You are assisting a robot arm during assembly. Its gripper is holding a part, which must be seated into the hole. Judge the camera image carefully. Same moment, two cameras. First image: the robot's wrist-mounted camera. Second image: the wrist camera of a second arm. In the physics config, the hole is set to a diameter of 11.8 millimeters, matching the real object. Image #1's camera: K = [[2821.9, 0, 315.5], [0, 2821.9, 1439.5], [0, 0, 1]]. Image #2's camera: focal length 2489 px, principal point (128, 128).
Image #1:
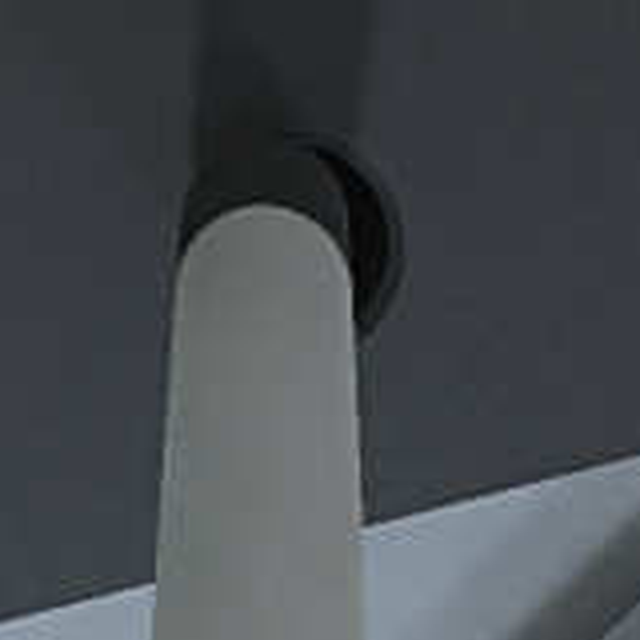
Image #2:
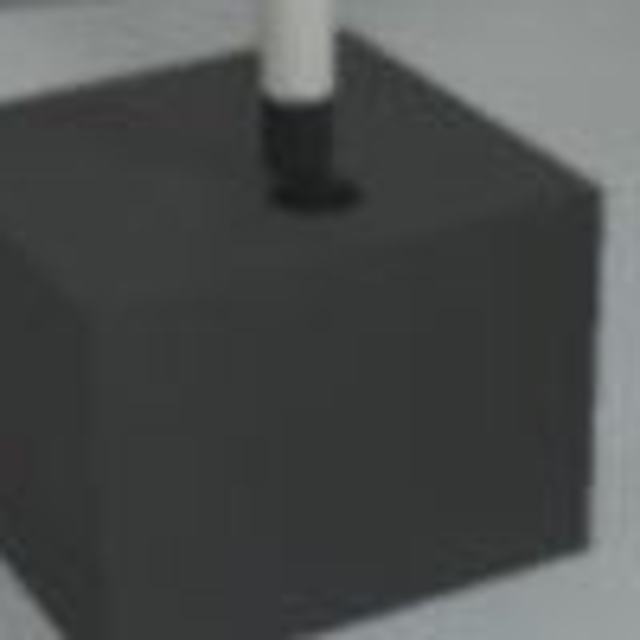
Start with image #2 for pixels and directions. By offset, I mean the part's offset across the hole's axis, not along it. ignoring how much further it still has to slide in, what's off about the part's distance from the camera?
it's too far
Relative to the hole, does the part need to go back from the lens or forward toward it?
Forward toward the lens, 2 mm.
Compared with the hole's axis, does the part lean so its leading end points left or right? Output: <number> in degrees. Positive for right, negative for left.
0
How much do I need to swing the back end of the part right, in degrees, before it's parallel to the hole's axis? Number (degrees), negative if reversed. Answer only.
0
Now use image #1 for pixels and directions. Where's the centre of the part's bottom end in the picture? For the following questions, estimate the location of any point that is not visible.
(264, 217)
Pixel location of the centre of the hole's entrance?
(291, 251)
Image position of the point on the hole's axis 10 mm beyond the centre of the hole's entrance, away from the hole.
(290, 316)
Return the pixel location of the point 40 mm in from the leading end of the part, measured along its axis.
(260, 520)
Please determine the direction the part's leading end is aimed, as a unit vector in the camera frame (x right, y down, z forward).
[-0.01, -0.68, 0.73]
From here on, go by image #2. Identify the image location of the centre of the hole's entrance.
(313, 193)
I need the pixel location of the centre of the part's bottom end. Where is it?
(297, 168)
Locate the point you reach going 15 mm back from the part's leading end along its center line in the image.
(297, 65)
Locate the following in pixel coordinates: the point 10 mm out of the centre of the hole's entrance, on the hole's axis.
(313, 125)
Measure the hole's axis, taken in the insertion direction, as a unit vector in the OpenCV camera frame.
[0.04, 0.92, 0.40]
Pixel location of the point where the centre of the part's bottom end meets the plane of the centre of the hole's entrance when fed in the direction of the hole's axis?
(297, 186)
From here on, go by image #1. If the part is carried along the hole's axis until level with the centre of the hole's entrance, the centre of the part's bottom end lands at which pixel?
(265, 200)
